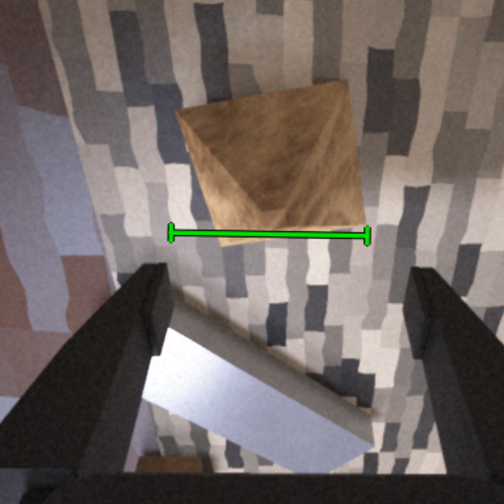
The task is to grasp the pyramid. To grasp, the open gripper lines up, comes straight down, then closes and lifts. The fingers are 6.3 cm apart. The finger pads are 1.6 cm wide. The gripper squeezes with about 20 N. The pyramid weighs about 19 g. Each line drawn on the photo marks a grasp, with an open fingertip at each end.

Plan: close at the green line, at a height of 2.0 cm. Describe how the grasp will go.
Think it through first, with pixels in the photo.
Open fingertips: (171, 232) and (367, 235)
Way in: clear.
The fingers overlap it by 0.9 cm from their tips.
They meet a corner or a slope.
That's too steep for friction to hold.
Answer: It slips out of the fingers as they lift.
